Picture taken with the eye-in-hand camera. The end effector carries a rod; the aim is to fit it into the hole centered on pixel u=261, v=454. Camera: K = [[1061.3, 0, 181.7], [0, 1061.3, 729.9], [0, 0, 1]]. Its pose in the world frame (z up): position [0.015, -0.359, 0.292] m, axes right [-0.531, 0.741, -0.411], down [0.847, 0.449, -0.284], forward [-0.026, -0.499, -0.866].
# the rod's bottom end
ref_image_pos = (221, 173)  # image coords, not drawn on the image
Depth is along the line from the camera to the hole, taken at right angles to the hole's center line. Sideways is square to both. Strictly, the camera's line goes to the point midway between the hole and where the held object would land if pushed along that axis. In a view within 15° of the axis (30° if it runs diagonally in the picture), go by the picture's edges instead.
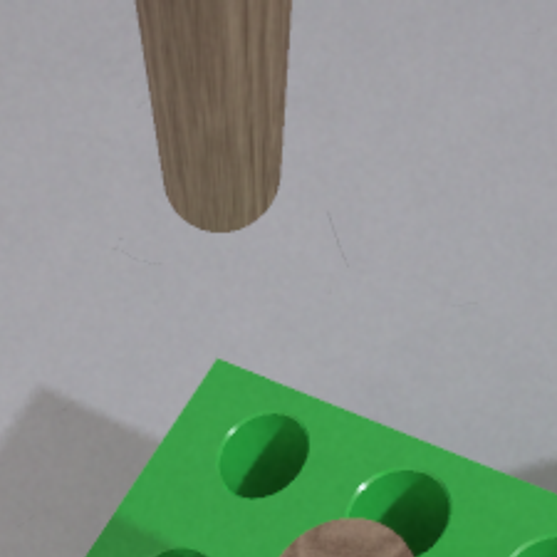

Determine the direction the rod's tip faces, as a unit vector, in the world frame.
[-0.07, -0.46, -0.88]
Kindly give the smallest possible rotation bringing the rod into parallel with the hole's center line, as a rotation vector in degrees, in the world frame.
[27, -4, 0]
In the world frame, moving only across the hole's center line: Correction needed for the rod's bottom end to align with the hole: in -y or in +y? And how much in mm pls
-y, 5.5 mm
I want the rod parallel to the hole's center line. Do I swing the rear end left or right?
left
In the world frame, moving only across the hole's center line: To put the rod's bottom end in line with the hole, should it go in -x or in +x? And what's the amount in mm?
+x, 18.9 mm
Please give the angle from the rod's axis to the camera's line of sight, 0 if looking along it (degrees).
27°
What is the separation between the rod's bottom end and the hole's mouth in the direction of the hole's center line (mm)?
59.8 mm
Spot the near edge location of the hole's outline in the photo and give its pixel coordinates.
(280, 487)
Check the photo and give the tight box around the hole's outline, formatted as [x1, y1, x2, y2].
[218, 412, 306, 496]
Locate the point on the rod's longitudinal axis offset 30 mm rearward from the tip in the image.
(216, 57)
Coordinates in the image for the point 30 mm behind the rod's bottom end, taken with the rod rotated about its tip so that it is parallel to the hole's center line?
(137, 8)
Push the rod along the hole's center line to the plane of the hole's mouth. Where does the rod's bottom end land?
(330, 385)
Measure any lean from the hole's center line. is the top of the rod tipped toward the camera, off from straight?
yes
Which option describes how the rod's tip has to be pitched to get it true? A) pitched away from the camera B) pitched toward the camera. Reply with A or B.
B
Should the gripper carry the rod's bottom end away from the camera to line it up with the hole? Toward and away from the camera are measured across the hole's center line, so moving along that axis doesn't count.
no
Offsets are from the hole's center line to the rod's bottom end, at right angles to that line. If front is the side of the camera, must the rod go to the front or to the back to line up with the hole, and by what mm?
To the front, 5.1 mm.
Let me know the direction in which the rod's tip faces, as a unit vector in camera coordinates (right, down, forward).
[0.06, -0.02, 1.00]
